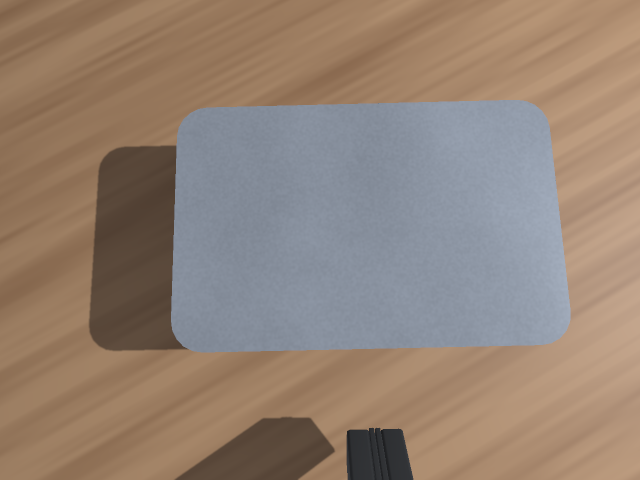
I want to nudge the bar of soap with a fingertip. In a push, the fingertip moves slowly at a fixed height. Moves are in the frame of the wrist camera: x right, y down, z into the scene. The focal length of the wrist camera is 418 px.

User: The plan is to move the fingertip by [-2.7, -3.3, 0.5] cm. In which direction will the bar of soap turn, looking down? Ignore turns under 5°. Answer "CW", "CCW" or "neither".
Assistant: CW

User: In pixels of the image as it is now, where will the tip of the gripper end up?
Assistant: [250, 285]

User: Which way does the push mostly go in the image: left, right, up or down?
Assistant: up

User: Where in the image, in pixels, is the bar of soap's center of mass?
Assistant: [361, 230]

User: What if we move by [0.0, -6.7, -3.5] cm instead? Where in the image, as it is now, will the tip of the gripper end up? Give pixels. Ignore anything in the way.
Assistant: [409, 55]

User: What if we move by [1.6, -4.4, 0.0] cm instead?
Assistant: [450, 235]
